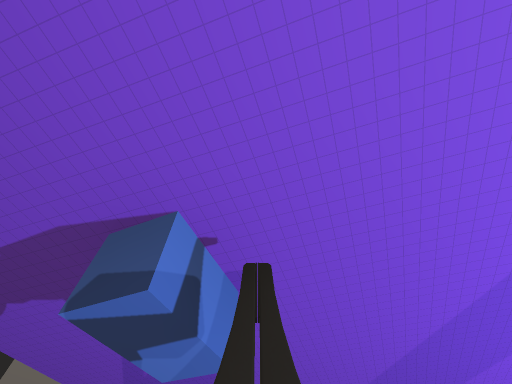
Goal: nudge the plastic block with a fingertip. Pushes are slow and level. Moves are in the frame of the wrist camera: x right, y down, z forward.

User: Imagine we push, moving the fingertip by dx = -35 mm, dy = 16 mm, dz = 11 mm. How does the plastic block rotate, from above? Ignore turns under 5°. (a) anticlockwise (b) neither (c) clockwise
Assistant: b

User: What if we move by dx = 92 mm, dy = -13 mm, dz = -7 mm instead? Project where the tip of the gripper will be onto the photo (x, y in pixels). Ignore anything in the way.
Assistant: (479, 239)
